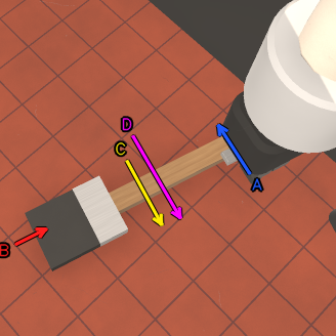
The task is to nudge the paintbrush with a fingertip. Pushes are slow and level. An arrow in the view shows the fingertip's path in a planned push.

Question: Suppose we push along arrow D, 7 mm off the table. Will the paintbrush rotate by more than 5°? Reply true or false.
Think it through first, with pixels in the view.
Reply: The push goes from (133, 136) to (180, 217).
In the view, it goes mostly down.
The center of mass is at (117, 201).
The push's line passes right of the center of mass.
Pushing down, right of the center of mass, turns it clockwise.
Answer: true
